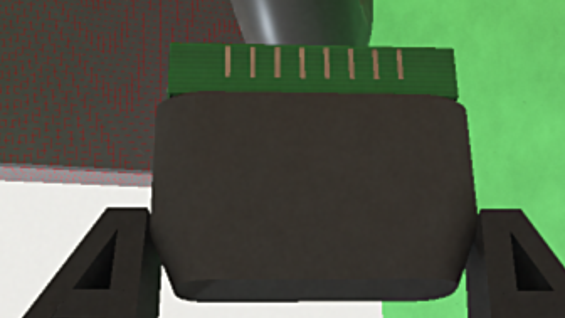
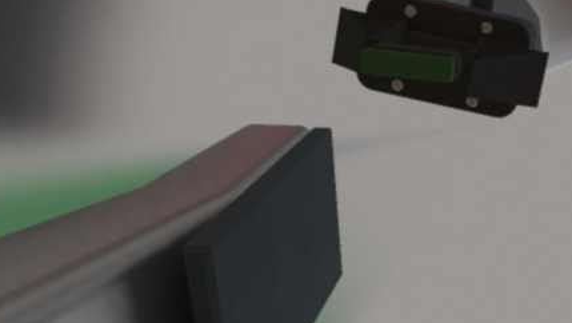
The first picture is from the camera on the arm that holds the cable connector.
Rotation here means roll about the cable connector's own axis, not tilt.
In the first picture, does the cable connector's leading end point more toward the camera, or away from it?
Away
